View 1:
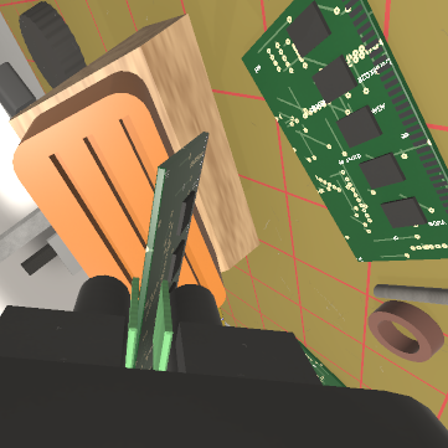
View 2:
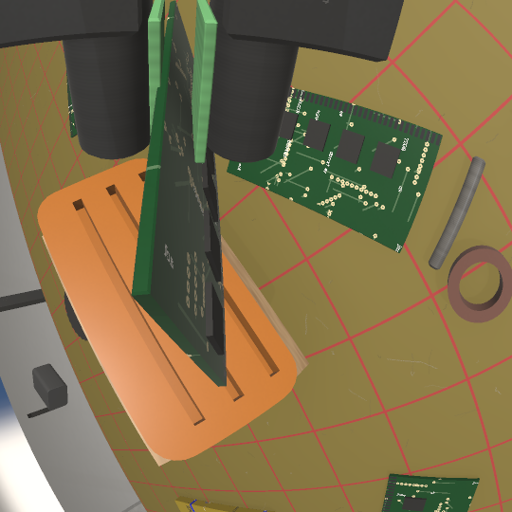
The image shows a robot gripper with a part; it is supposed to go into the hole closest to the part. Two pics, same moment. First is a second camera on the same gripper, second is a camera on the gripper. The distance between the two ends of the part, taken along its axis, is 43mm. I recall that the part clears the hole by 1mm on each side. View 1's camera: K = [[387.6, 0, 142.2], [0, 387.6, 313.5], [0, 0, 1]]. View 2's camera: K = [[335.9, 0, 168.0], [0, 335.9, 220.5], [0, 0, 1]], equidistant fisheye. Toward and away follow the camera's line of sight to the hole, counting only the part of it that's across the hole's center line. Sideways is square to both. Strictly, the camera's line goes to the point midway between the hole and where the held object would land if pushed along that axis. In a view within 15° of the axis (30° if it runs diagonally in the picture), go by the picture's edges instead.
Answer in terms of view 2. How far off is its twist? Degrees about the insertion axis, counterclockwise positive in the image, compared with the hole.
-31
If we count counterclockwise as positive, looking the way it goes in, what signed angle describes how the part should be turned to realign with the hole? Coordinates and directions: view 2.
31°
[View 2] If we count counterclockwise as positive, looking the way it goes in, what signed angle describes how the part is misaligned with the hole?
-31°
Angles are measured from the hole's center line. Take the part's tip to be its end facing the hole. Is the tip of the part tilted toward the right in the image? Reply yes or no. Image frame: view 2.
yes
